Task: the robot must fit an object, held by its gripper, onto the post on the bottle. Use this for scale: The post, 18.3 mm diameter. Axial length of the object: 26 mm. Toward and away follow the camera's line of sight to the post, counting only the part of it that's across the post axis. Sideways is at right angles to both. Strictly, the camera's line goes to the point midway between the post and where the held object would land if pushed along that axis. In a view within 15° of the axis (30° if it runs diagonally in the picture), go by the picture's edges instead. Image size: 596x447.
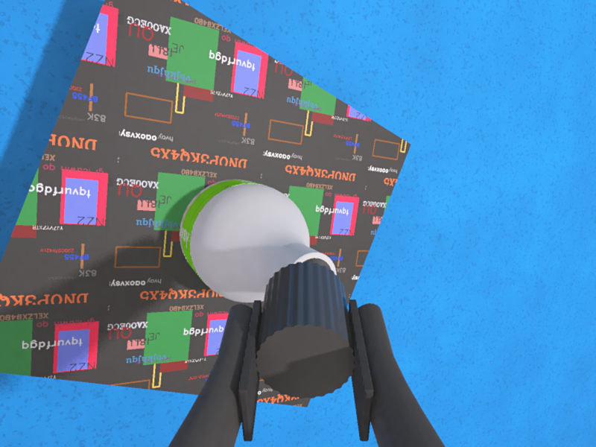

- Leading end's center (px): (304, 295)
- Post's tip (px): (312, 281)
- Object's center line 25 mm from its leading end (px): (305, 361)
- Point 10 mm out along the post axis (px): (329, 291)
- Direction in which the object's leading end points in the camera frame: [0.00, -0.45, 0.90]
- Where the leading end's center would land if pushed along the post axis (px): (293, 287)

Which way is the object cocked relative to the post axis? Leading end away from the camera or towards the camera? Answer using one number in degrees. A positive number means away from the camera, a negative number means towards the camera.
+13

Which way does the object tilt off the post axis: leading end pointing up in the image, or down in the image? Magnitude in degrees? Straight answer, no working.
Up, 29°

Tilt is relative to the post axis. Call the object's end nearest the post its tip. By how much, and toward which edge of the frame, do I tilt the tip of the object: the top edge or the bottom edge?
29° toward the bottom edge

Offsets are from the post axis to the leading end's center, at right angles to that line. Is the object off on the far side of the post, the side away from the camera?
No
